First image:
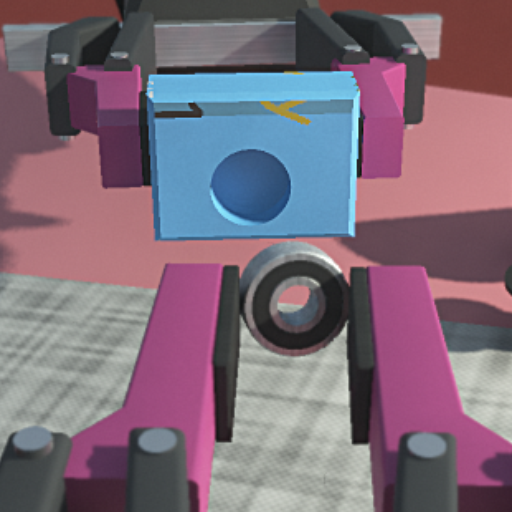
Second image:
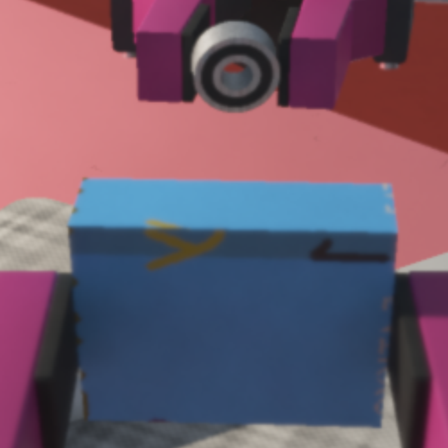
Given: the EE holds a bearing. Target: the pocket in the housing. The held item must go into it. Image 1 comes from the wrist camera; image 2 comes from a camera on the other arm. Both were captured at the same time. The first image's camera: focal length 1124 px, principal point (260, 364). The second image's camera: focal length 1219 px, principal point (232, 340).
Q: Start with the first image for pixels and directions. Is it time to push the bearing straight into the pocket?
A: No. Swing the bearing's tail end 8.2 deg left and 8.6 deg to the far side, pivoting on its leading end. Move the bearing 4.7 mm left and 8.1 mm to the far side. Then push it straight in.
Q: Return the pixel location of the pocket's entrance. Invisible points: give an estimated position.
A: (250, 188)
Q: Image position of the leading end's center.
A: (289, 293)
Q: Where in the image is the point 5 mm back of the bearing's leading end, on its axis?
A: (295, 302)
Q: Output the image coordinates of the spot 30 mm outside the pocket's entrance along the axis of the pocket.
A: (256, 244)
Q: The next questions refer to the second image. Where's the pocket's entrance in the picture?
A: (242, 296)
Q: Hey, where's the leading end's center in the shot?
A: (236, 76)
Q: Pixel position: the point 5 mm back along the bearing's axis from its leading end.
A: (234, 63)
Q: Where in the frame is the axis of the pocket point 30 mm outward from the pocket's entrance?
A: (248, 206)
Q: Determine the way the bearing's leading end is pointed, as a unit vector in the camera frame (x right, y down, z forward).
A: [0.08, 0.68, -0.72]
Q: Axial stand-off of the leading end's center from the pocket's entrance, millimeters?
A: 69.0 mm
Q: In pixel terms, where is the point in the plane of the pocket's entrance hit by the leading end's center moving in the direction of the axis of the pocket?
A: (217, 248)
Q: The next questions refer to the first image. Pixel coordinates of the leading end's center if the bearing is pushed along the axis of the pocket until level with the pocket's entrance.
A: (267, 149)
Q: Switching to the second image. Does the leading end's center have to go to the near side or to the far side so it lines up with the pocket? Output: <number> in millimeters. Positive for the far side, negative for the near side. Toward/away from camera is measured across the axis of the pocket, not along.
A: 8.2
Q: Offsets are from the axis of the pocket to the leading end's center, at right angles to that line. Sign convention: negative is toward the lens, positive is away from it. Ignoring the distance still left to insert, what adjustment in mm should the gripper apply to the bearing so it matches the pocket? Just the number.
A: 8.2
